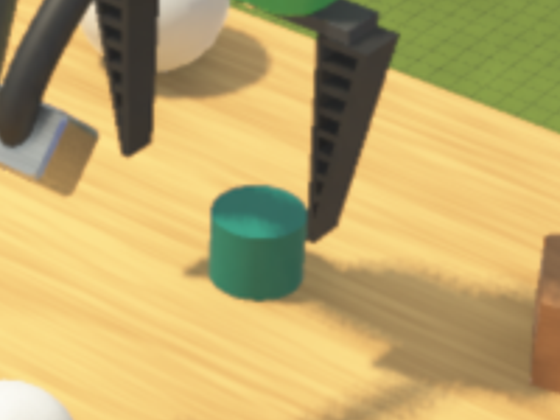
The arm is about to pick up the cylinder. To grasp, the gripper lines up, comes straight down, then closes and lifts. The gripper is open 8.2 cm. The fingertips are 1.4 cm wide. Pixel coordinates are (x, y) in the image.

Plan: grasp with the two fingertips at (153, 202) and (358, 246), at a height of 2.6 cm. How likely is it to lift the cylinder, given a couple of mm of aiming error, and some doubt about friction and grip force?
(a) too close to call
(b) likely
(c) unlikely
b
